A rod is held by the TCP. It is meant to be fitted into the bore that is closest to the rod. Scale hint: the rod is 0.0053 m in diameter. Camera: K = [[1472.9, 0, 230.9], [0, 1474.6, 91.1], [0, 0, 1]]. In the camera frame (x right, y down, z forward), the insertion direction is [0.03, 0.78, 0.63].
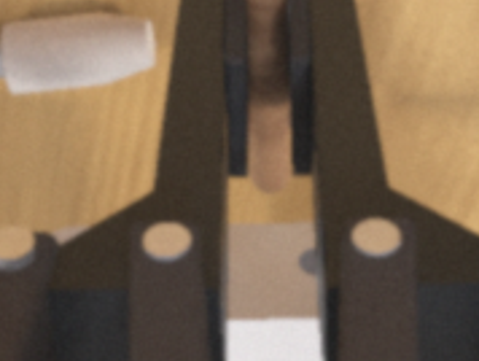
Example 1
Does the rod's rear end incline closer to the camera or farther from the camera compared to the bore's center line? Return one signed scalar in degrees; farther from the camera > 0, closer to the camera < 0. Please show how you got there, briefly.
If it were straight, the rod would be seen about 48° from end-on
It's seen about 48° from end-on
Its rear end leans 48 - 48 = 0°
Answer: 0

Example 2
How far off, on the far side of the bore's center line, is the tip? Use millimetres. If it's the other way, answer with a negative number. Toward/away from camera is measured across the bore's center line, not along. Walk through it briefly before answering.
Tip at (270, 188), bore at (318, 261)
Gap along the axis ≈ 12.5 mm
Pushed straight in, it lands at (271, 253)
Its miss has a component of 8.4 px farther from the camera
Scale that way ≈ 5.05 px/mm
Offset = 8.4 / 5.05 = 1.7 mm
Answer: 1.7

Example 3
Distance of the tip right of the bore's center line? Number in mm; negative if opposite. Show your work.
Tip at (270, 188), bore at (318, 261)
Gap along the axis ≈ 12.5 mm
Pushed straight in, it lands at (271, 253)
Its miss has a component of 46.6 px left
Scale that way ≈ 7.08 px/mm
Offset = 46.6 / 7.08 = 6.6 mm
Answer: -6.6

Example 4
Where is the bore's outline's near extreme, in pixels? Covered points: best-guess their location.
(318, 276)

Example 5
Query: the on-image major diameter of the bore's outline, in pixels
40 px

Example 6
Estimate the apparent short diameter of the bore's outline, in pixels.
29 px

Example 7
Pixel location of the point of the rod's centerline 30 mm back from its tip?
(266, 9)

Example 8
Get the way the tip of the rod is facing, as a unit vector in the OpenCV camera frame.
[0.03, 0.78, 0.63]

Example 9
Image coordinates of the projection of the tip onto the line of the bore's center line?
(318, 196)

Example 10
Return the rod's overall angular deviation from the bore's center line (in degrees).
0 degrees
